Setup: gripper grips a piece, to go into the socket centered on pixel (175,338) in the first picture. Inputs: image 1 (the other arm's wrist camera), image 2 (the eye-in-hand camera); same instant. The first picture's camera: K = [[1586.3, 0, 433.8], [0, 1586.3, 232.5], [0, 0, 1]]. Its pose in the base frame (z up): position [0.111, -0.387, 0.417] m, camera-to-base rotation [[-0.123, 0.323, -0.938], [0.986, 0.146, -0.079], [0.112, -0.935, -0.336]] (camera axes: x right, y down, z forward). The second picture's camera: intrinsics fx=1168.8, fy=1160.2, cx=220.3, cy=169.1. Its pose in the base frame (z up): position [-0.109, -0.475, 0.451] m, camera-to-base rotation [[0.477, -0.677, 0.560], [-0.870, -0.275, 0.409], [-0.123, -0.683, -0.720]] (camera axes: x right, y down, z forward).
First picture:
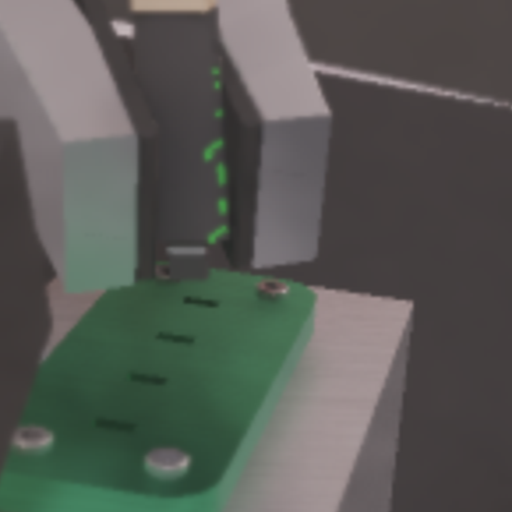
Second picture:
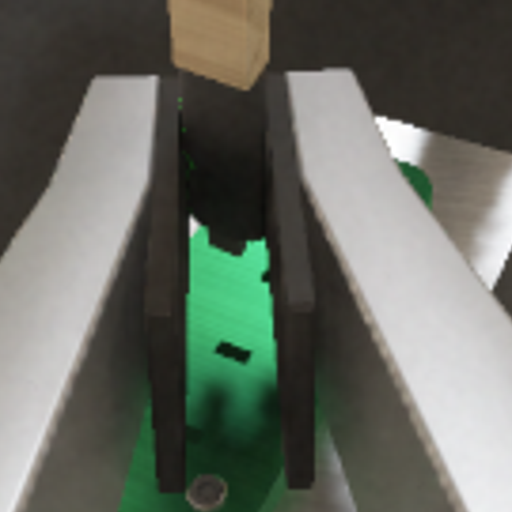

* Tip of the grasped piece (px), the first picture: (190,278)
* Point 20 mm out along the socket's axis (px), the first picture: (186,169)
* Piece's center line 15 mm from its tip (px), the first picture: (182,141)
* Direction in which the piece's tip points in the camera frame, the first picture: [0.01, 0.95, 0.31]
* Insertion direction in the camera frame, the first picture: [-0.11, 0.94, 0.34]
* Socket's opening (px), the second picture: (233,352)
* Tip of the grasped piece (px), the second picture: (227,247)
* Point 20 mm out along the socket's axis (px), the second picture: (210,238)
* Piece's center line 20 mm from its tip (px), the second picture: (223,126)
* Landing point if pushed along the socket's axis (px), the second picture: (238,302)
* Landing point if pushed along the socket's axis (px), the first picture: (184,365)
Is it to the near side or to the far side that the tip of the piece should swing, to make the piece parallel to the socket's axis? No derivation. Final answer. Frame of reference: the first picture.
Far side
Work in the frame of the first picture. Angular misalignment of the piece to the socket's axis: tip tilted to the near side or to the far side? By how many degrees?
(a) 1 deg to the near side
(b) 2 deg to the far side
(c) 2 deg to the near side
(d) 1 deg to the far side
c
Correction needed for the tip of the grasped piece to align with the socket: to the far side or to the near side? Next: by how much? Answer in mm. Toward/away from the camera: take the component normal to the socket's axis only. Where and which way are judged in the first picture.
6.9 mm to the far side
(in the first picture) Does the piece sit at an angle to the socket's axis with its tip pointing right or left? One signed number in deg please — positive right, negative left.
+7
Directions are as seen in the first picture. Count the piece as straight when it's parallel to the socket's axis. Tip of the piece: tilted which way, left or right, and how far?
7° to the right
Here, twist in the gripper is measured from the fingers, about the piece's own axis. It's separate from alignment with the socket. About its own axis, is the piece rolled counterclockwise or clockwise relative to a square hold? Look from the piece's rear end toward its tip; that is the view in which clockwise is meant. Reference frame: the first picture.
Clockwise
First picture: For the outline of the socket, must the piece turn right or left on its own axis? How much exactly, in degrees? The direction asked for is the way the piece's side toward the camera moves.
Hard to tell from this view: probably between 25 deg left and 5 deg right. I'd look again from closer, or from another side.
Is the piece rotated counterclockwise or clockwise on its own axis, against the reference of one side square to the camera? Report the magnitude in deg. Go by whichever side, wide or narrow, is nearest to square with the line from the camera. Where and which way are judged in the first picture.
Can't tell exactly from this view: somewhere between 43 deg clockwise and 1 deg counterclockwise. I'd look again from closer, or from another side.
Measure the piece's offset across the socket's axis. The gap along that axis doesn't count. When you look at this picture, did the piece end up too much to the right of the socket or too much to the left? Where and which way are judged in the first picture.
right
